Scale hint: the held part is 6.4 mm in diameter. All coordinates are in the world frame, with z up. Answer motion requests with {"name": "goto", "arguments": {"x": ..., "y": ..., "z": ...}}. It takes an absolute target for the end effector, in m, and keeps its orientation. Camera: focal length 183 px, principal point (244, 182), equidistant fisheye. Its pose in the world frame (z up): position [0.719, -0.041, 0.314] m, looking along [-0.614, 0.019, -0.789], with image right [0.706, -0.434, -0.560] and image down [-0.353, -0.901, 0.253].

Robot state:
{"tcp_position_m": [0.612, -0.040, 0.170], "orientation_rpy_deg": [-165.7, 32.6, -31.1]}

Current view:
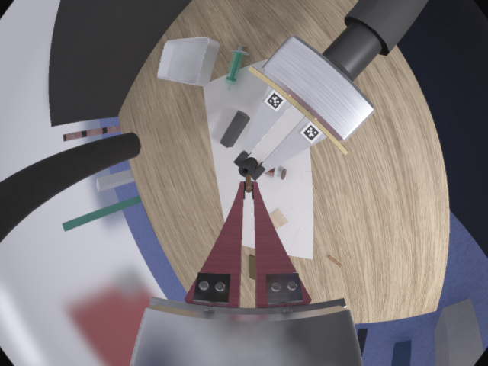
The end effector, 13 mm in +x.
{"name": "goto", "arguments": {"x": 0.625, "y": -0.040, "z": 0.170}}
